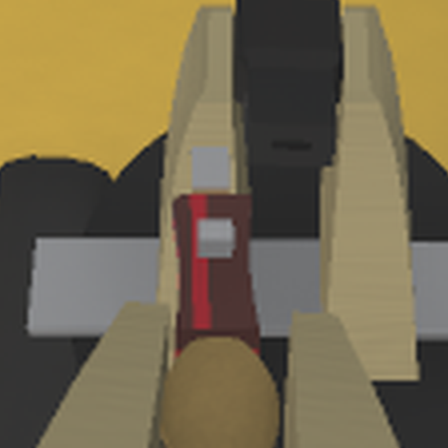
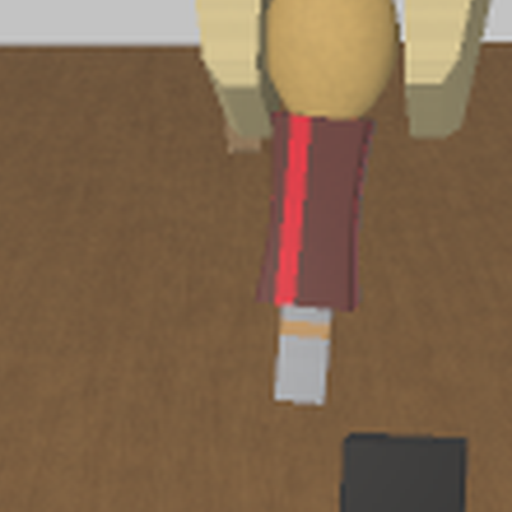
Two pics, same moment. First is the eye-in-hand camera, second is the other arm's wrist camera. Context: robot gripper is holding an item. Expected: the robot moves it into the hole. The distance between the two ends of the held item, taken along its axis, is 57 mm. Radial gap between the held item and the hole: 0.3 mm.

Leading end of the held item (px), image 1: [209, 149]
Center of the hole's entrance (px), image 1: [291, 145]
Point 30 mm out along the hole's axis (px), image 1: [302, 377]
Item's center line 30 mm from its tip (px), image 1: [219, 409]
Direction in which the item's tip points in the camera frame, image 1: [-0.05, -0.68, 0.73]
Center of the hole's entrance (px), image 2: [406, 439]
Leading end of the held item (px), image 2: [299, 401]
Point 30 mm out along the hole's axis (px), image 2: [423, 72]
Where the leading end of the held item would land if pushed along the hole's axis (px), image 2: [297, 431]
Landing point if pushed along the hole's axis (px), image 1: [210, 133]
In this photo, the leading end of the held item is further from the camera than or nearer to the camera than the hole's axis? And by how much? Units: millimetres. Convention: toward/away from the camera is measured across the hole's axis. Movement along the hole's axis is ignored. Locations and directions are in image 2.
Further, 2.4 mm
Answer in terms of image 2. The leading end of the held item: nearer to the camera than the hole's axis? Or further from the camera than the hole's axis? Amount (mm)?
Further, 2.4 mm
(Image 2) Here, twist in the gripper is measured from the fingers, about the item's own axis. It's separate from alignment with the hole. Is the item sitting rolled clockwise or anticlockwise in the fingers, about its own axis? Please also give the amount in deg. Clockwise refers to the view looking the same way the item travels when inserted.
Hard to tell from this view: somewhere between 18.0 deg clockwise and 18.0 deg anticlockwise. A closer look or another angle would help.
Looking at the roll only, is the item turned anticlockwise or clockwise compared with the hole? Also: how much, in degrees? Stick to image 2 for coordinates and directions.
Hard to tell from this view: somewhere between 23.0 deg clockwise and 13.0 deg anticlockwise. A closer look or another angle would help.
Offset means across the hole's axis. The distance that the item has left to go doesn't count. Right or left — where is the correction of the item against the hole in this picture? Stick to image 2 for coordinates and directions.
Right
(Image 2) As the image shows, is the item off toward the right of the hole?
No
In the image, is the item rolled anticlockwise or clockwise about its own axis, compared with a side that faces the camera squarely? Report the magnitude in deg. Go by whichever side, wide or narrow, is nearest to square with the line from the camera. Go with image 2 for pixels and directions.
Hard to tell from this view: somewhere between 37.0 deg clockwise and 7.0 deg anticlockwise. A closer look or another angle would help.
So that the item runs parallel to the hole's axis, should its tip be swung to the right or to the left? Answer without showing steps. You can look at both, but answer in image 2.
Right
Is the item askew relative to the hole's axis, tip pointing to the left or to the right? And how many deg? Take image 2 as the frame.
Left, 2.3 deg
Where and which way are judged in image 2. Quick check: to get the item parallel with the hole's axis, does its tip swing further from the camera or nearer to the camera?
Nearer
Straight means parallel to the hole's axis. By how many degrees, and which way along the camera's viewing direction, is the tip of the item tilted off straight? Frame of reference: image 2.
6.9° away from the camera
